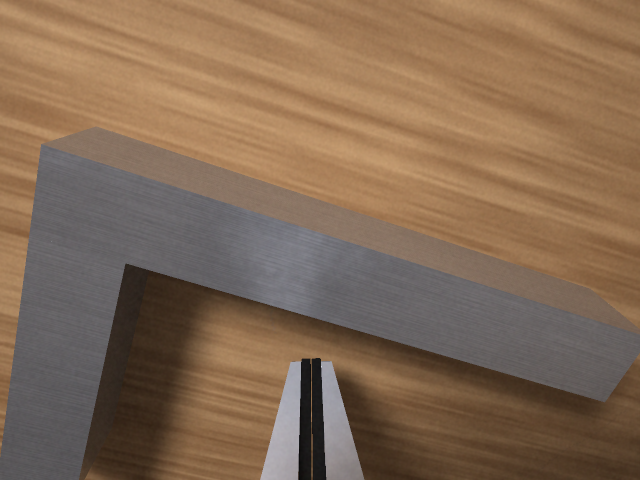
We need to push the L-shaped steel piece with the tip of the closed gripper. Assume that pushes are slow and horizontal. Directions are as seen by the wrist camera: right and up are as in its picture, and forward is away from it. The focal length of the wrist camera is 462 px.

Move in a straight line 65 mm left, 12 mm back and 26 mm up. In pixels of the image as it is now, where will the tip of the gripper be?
[7, 271]

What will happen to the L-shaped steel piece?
It slides, and turns clockwise by about 10° (seen from above).
